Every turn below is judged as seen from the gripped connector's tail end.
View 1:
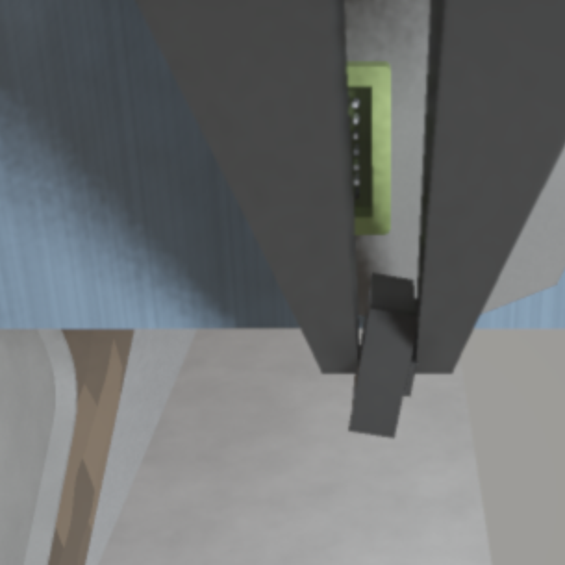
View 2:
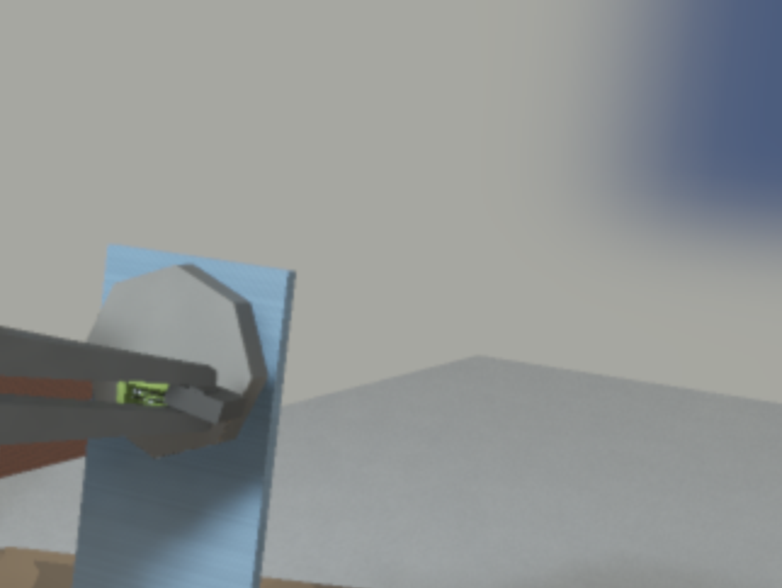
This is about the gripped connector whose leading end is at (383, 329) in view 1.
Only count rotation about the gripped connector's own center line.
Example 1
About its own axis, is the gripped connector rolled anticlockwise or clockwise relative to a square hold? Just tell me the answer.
clockwise

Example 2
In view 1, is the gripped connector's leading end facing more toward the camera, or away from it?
away
